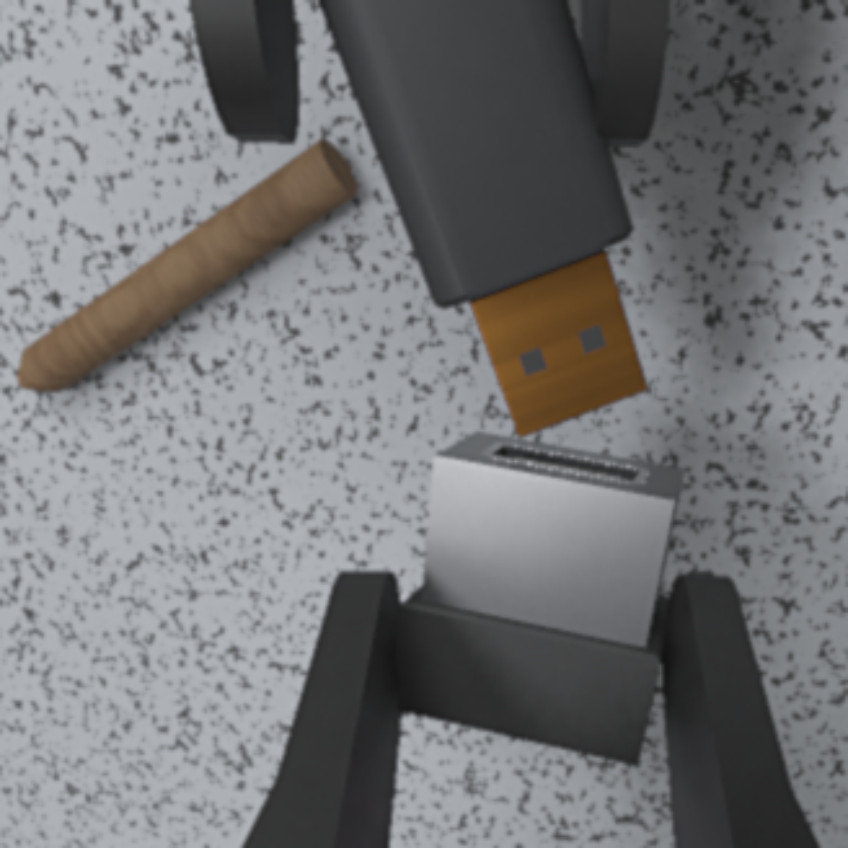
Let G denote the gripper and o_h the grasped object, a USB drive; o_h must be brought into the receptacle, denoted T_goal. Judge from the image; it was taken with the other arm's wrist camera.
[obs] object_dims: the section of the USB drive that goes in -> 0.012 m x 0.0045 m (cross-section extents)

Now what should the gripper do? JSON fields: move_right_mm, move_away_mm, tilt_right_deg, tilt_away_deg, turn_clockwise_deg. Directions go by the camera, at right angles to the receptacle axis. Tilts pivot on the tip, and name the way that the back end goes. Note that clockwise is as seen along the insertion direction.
{"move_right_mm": -0.6, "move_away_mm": -2.2, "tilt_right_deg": 27, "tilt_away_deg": 2, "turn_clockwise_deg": 18}
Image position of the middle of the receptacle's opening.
(566, 462)
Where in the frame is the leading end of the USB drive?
(581, 411)
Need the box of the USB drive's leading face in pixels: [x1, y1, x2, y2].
[516, 384, 650, 439]
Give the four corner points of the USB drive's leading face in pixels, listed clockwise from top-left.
(516, 431), (640, 384), (650, 390), (519, 439)
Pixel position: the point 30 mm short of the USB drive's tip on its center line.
(454, 34)
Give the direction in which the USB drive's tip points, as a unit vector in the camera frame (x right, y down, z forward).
[0.33, 0.87, 0.37]
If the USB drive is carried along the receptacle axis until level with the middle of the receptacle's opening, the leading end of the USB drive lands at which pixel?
(574, 458)
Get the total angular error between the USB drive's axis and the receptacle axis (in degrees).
27°
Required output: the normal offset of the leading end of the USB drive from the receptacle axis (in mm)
2.3 mm
